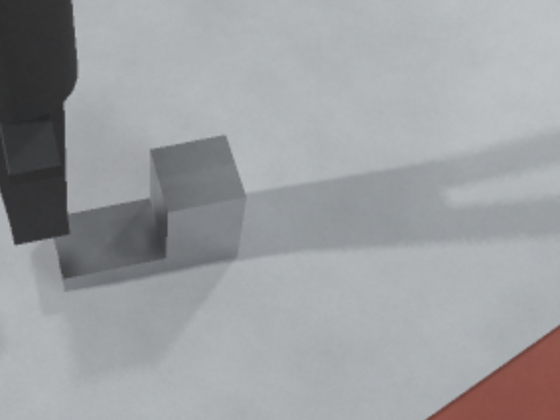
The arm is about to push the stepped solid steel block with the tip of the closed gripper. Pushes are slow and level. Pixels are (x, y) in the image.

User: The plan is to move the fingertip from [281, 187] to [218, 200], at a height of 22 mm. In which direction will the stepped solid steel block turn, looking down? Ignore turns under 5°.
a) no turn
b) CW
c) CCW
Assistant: a
